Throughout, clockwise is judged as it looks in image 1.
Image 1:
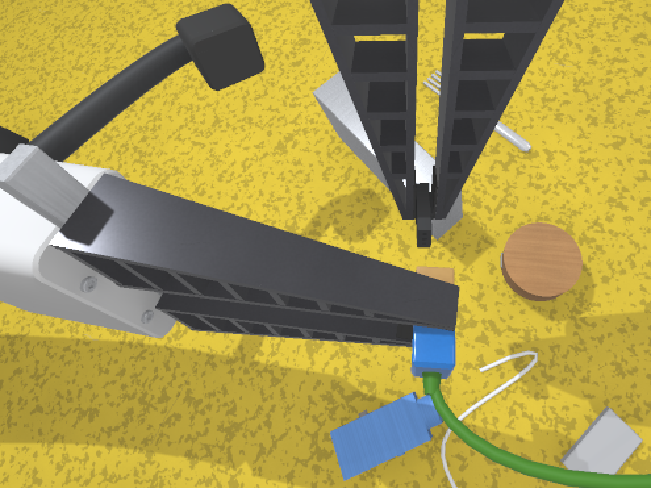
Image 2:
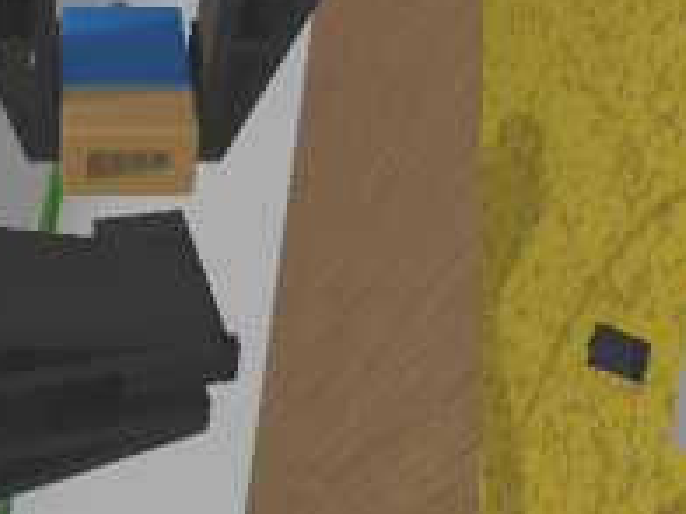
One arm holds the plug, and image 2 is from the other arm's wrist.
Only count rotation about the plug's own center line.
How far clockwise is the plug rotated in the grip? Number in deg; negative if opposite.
0
